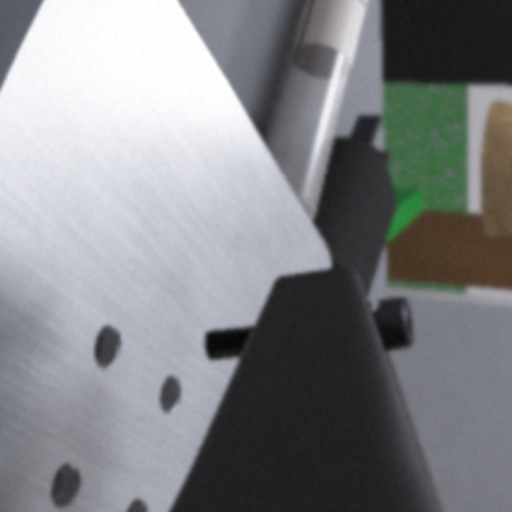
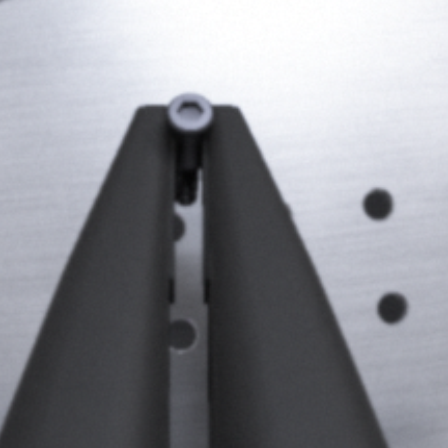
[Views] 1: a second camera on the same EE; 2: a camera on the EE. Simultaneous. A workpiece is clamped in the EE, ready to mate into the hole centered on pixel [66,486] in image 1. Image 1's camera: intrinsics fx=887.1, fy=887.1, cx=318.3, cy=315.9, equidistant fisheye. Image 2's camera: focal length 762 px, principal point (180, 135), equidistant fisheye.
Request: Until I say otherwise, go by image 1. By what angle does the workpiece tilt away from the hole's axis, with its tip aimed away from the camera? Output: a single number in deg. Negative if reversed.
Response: -6
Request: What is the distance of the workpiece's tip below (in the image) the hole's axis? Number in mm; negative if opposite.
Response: -20.1
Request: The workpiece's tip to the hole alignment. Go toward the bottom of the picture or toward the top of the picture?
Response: down
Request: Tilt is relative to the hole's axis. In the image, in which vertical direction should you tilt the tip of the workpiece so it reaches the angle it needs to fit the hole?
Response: Up
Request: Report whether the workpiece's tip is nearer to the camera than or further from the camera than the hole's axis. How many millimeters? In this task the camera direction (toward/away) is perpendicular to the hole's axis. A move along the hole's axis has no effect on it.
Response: further, 7.5 mm
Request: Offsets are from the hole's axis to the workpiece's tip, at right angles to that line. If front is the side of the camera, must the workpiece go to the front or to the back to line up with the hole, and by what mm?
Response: To the front, 7.5 mm.
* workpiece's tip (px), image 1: (209, 345)
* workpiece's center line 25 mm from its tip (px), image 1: (409, 322)
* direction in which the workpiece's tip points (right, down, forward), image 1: [-0.97, 0.12, 0.21]
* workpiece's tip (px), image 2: (185, 195)
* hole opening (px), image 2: (180, 334)
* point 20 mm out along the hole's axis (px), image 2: (180, 334)
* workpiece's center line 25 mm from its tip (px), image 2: (190, 111)
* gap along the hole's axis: 12.4 mm
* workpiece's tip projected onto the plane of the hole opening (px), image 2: (185, 209)
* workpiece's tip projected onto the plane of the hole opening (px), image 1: (125, 335)
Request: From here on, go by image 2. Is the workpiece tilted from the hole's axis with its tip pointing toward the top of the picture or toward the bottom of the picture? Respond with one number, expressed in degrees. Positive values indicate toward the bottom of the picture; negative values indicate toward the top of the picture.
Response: 15
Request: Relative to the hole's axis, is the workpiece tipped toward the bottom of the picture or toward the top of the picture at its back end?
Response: up
